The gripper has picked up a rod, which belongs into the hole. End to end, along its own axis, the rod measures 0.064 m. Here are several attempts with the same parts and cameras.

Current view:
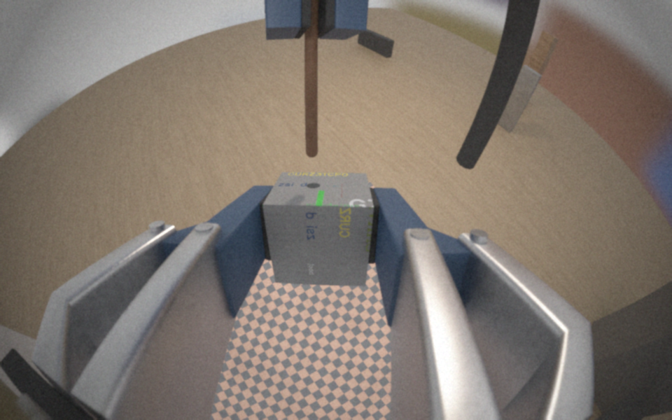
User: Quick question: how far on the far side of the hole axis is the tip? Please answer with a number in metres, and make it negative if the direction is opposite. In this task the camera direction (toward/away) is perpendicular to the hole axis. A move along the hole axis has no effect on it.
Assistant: 0.0000
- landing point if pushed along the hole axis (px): (312, 185)

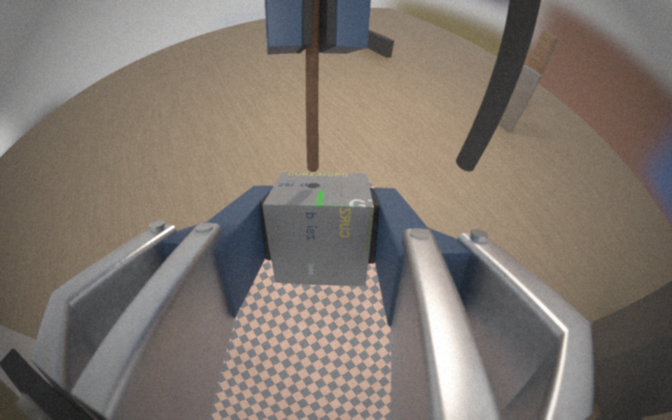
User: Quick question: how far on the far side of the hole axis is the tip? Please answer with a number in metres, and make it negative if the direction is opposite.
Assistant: -0.0001
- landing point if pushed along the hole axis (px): (313, 185)

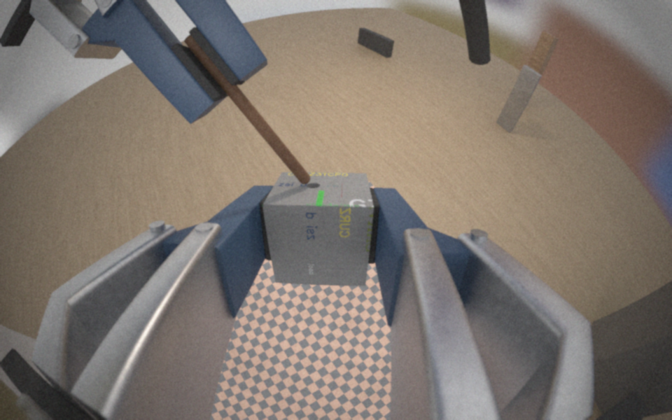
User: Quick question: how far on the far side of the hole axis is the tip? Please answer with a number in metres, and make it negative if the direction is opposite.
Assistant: 0.0003
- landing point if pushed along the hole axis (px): (308, 185)

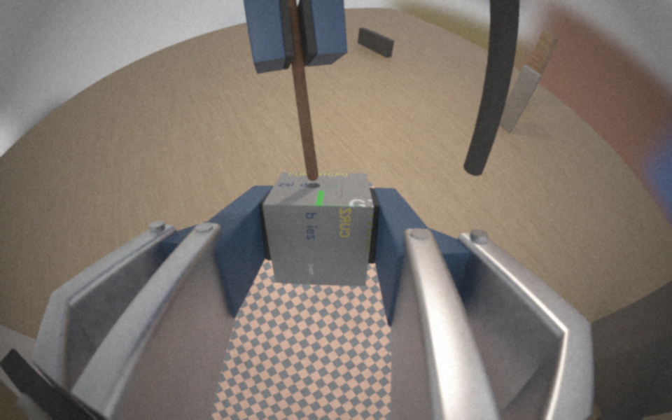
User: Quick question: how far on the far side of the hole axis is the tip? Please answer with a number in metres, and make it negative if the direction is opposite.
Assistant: 0.0001
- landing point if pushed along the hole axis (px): (313, 185)

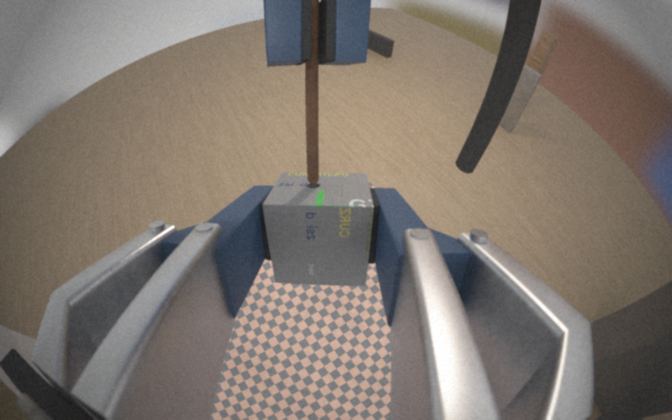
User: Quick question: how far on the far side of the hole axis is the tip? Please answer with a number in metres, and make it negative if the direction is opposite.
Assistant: 0.0000
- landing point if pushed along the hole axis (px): (313, 185)

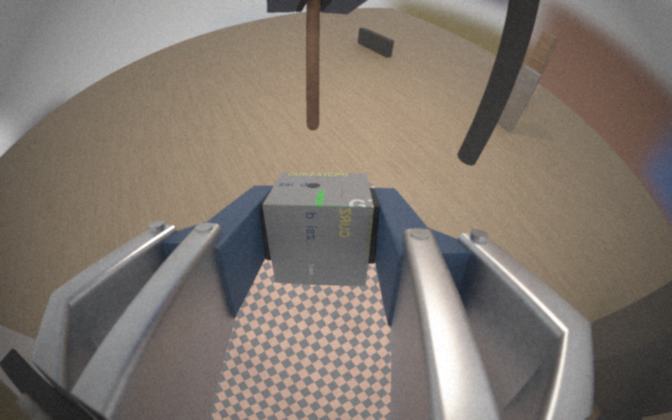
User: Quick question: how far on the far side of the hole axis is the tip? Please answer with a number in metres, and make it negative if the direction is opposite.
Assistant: -0.0018
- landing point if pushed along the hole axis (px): (314, 187)

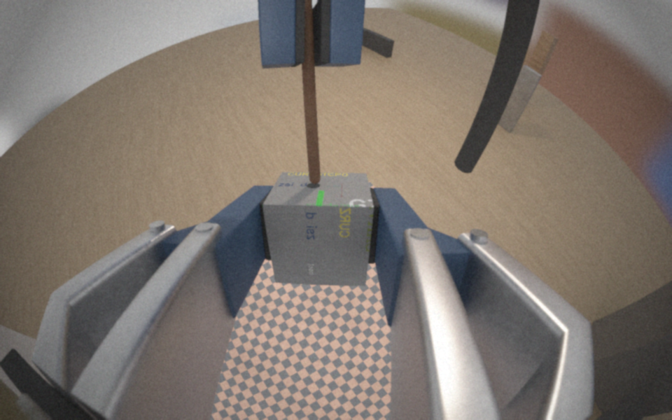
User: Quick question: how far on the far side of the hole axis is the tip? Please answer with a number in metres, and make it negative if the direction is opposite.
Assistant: 0.0010
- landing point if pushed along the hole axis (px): (315, 184)

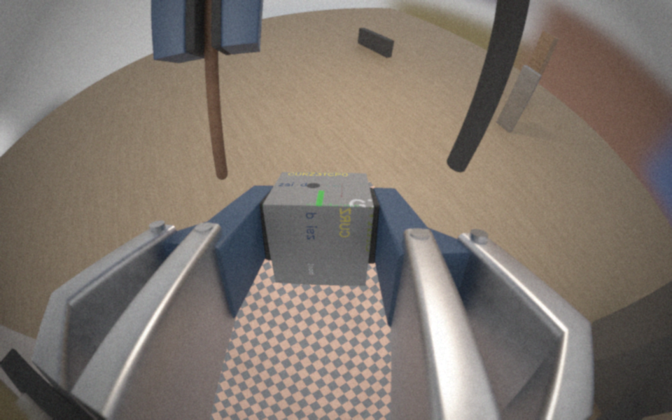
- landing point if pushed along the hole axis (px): (225, 195)
